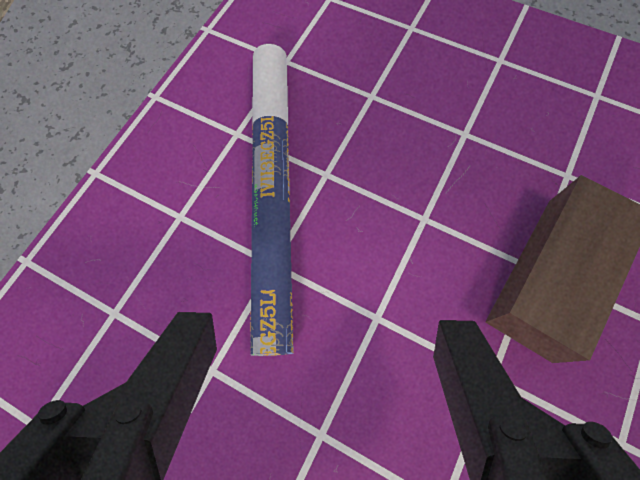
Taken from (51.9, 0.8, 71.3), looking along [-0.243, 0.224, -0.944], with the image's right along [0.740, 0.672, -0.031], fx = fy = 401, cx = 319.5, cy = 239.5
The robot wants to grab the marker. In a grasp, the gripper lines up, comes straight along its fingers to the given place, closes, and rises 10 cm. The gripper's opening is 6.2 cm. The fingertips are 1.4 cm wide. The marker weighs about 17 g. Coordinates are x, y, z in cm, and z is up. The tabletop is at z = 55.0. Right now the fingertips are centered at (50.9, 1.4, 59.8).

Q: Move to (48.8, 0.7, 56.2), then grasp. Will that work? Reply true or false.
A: true

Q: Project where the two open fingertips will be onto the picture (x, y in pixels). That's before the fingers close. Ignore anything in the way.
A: (188, 318) and (353, 323)

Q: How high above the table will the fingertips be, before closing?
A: 1.2 cm

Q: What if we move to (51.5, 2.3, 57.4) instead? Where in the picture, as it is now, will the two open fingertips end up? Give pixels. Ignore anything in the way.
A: (264, 332) and (449, 338)
